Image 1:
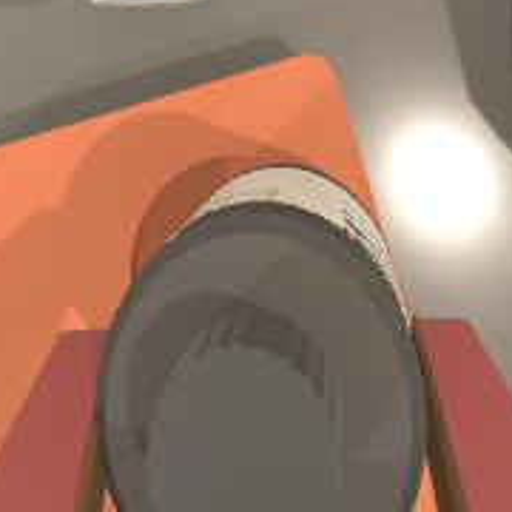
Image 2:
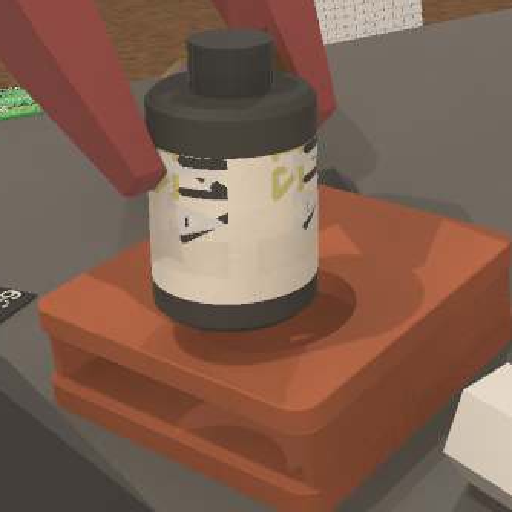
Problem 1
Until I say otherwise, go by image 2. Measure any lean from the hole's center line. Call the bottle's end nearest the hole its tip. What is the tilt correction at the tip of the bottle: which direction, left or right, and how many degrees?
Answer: Right, 5°

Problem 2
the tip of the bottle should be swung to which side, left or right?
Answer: right

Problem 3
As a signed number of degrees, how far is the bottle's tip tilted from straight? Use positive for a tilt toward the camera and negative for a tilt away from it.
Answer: +3°

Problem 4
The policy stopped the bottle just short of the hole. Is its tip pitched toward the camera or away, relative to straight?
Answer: Its tip is pitched toward the camera.

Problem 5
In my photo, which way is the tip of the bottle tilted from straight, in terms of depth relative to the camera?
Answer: Toward the camera

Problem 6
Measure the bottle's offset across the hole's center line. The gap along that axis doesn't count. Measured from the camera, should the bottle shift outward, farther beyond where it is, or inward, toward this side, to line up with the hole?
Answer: Outward

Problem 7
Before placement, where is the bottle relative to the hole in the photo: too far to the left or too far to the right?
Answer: It's too far to the left.

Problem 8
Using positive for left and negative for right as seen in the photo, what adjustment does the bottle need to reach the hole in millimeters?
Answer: -9.5 mm

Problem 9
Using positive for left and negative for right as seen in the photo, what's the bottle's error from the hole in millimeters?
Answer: +9.5 mm
